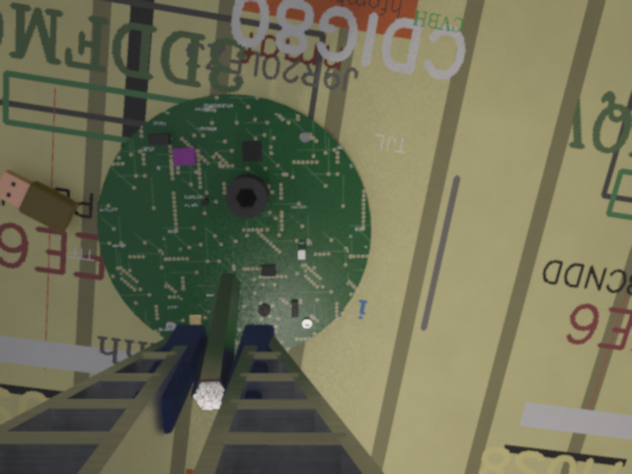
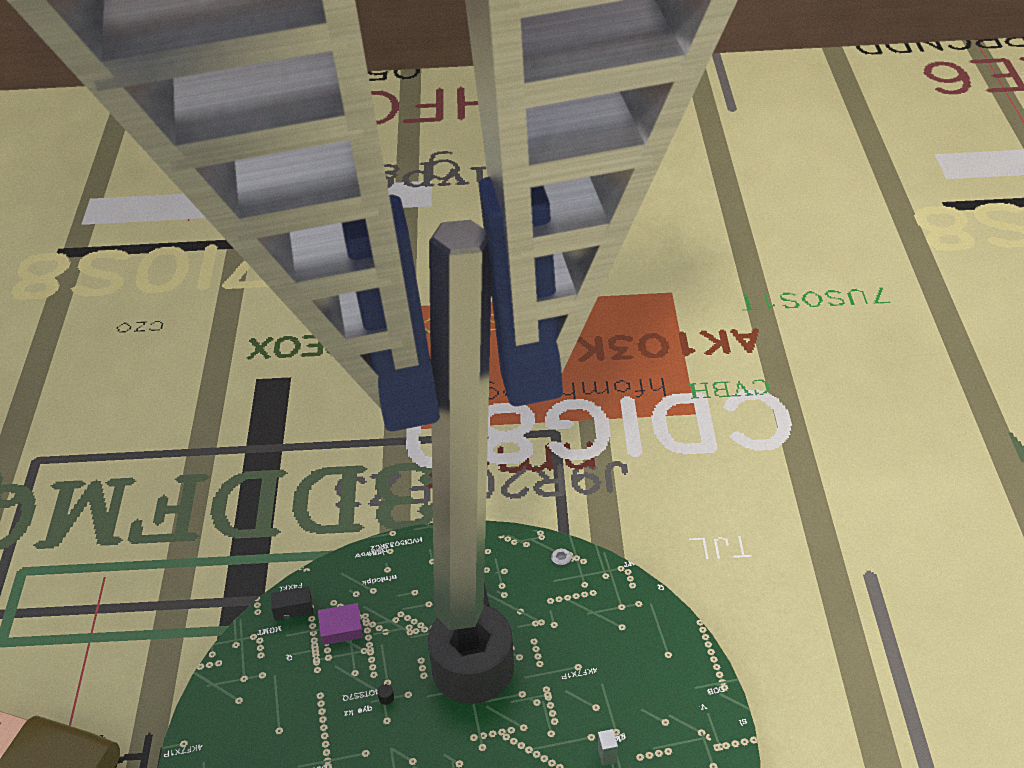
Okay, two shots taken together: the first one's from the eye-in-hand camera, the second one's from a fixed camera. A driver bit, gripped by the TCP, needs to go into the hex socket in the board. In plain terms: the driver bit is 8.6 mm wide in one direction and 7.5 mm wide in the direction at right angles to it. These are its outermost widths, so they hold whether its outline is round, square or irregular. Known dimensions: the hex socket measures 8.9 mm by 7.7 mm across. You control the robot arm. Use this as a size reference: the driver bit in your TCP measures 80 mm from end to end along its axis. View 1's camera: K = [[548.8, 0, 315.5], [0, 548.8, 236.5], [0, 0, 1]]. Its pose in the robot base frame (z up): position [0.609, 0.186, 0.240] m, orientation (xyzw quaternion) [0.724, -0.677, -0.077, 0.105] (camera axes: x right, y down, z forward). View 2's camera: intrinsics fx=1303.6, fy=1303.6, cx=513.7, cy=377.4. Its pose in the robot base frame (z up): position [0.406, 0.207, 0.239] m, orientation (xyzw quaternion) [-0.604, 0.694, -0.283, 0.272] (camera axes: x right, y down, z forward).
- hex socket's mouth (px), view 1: (246, 198)
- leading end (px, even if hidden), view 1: (228, 282)
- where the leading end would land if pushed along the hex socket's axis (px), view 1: (240, 251)

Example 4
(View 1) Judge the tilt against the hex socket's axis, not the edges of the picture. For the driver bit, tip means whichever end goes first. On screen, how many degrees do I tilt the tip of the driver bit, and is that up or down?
1.7°, up

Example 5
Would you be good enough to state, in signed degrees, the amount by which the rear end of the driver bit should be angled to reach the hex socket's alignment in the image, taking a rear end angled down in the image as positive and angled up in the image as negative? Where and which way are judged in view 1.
+1.7°

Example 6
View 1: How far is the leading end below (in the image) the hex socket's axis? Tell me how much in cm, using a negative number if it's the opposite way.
2.30

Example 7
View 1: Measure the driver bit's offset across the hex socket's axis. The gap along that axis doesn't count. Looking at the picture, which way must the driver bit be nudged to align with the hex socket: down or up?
Up
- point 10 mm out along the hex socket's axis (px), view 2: (466, 607)
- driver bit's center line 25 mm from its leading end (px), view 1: (224, 307)

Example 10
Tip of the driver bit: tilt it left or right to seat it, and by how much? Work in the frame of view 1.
Right by 4.3°
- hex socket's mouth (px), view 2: (469, 636)
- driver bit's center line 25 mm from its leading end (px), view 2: (459, 515)
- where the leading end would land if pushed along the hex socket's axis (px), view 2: (472, 736)
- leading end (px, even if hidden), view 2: (458, 613)
